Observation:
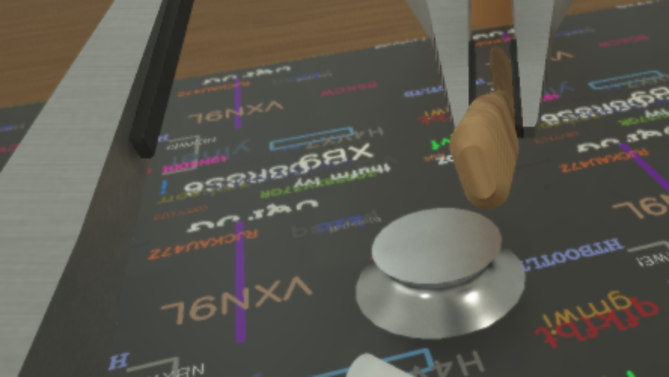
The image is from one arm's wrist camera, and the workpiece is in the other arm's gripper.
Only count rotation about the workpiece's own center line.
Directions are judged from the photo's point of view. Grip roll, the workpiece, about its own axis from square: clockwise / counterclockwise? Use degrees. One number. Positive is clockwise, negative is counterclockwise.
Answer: -17

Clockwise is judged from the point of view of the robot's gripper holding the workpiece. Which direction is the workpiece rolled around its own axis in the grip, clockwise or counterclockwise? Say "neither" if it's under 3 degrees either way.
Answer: clockwise

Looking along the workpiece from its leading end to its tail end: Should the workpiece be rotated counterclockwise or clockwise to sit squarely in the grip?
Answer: clockwise
